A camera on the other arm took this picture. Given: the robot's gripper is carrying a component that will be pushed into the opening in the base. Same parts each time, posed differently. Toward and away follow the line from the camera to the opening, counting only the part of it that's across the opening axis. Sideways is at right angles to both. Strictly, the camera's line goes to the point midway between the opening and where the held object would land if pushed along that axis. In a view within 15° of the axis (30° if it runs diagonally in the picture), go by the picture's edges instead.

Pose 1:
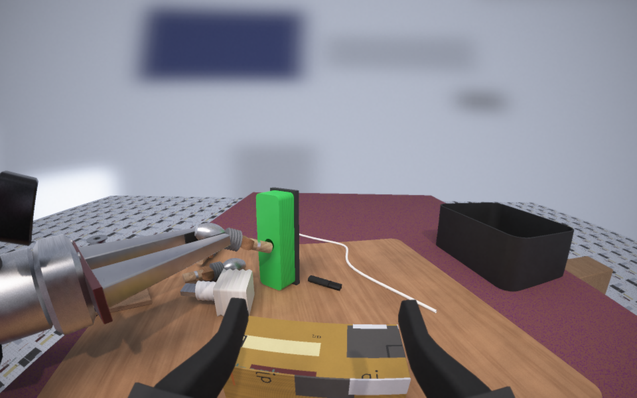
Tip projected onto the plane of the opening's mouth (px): (271, 247)

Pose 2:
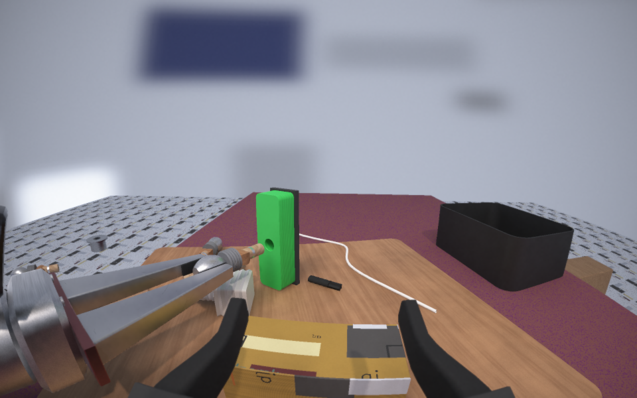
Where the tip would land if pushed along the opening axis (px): (272, 243)

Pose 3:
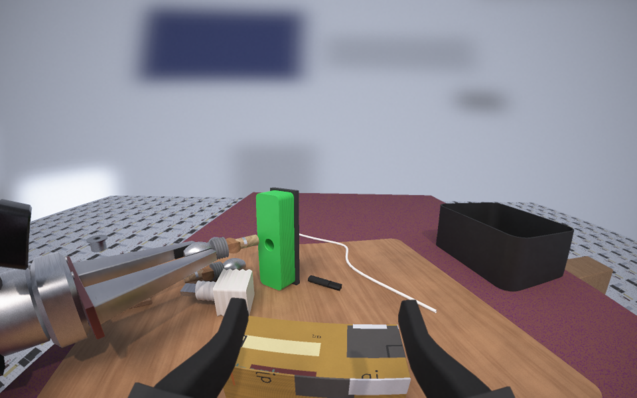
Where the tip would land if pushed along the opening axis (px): (259, 238)

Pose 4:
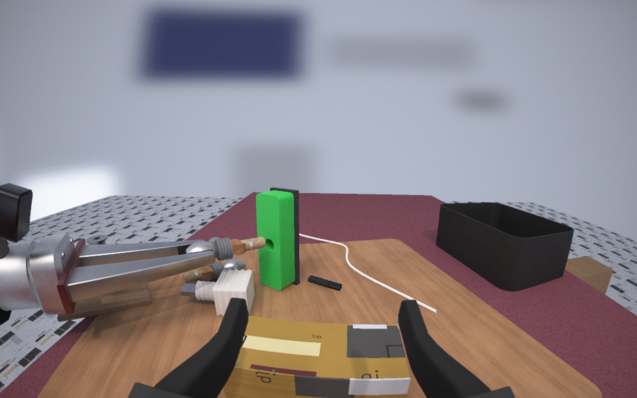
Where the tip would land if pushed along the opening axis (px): (269, 239)

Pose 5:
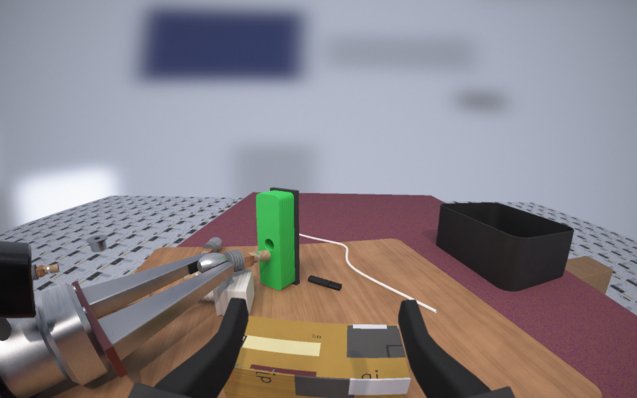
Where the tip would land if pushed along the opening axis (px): (268, 254)

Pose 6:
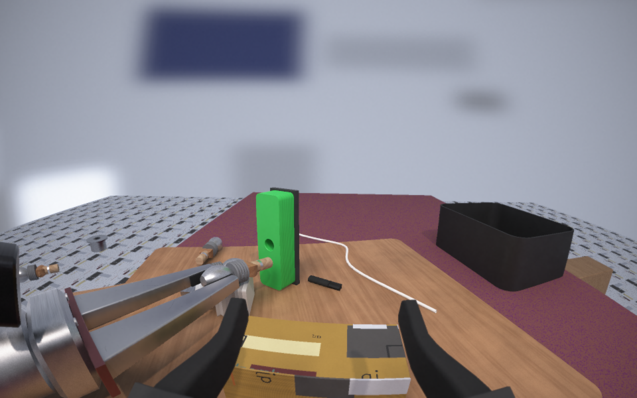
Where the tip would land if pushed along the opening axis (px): (276, 258)

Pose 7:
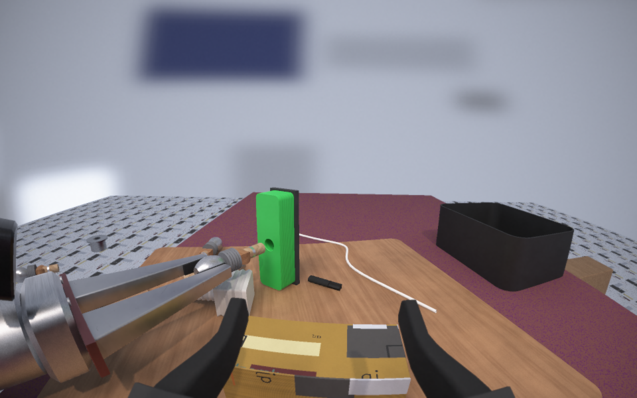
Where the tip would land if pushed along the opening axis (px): (269, 244)
